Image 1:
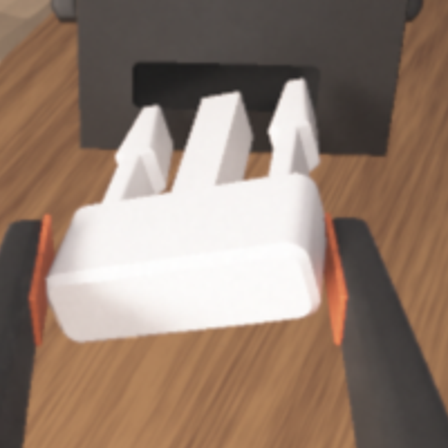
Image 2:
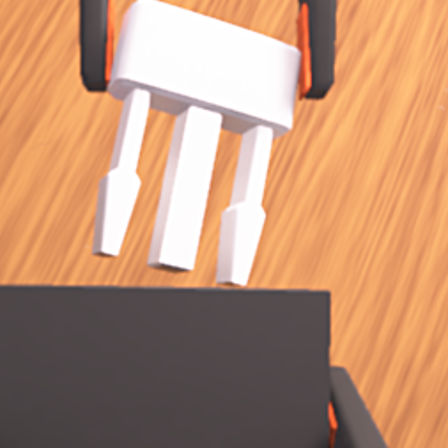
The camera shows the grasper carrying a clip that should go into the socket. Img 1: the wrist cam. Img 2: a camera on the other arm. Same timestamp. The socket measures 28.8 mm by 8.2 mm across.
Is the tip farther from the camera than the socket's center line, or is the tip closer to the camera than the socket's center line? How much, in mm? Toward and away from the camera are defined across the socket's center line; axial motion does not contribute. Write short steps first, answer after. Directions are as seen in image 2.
Image 2: tip at (168, 269), socket at (169, 298)
Image 1: tip at (228, 116), socket at (226, 87)
Let g be the gap along the axis, d the offset away from image 2's camera, and s the offset to the right in image 2
s ≈ -0.3 mm
In image 2 it looks 4.8 mm out along the axis: 1.0 g - 0.08 d = 4.8
In image 1 it looks 4.4 mm out along the axis: 0.47 g + 0.88 d - 0.1 s = 4.4
Solving: g = 5.0 mm, d = 2.3 mm
Final answer: Farther, 2.3 mm
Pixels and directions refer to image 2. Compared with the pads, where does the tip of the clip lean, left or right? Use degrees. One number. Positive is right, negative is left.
-10
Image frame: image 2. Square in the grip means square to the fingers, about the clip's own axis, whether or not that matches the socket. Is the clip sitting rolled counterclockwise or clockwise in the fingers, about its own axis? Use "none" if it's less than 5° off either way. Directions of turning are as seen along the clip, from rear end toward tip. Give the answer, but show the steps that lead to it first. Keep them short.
Across its tip, its midline runs from (95, 252) to (237, 285)
Square in the fingers, that would run from (94, 255) to (242, 284)
So it's rolled about 16° counterclockwise
Final answer: Counterclockwise
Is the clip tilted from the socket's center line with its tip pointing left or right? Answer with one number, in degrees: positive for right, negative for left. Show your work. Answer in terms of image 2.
Tip at (168, 269)
30 mm back along its center line: (201, 102)
If it were straight, that would be at (171, 99)
The difference has a component of 29.9 px right
At about 5.75 px/mm, that's 29.9 / 5.75 = 5.2 mm
Its rear end leans asin(5.2 / 30) = 10° that way, so its tip points left
Final answer: -10
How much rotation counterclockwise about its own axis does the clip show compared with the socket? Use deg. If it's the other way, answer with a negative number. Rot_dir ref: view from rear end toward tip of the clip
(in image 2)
18
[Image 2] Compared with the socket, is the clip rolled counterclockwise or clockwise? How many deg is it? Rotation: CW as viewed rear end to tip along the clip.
Counterclockwise, 18°
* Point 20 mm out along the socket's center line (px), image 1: (231, 155)
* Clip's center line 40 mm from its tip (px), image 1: (182, 280)
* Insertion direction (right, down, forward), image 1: [-0.01, -0.55, 0.84]
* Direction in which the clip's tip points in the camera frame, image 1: [0.16, -0.54, 0.83]
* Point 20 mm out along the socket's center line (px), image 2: (171, 179)
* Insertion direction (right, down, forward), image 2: [-0.02, 1.00, -0.05]
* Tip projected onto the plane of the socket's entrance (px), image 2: (168, 299)
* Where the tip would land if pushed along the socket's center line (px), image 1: (227, 100)
